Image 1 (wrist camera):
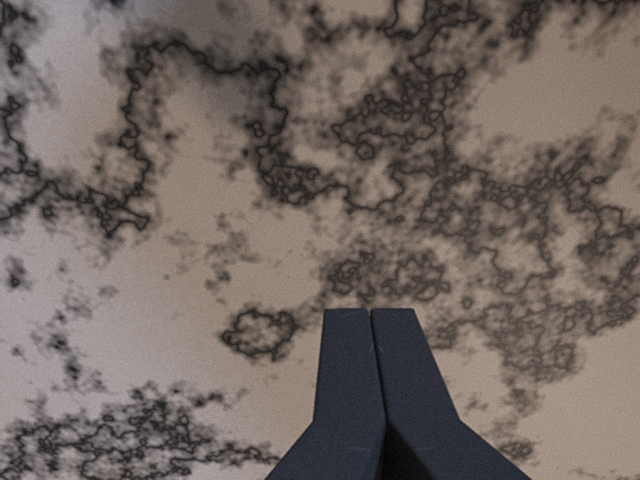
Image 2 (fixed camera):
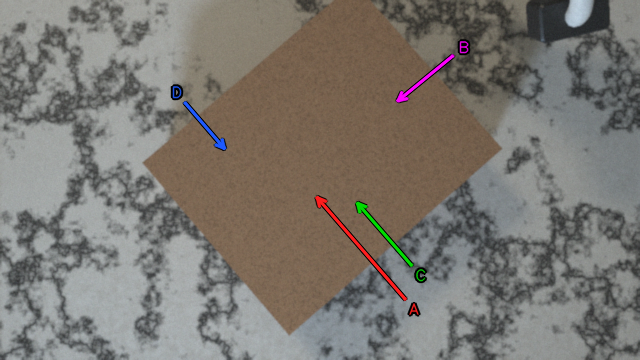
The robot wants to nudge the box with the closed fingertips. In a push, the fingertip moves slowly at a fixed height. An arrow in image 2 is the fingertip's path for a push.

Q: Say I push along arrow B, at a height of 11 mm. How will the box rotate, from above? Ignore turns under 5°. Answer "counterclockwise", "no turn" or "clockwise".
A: no turn
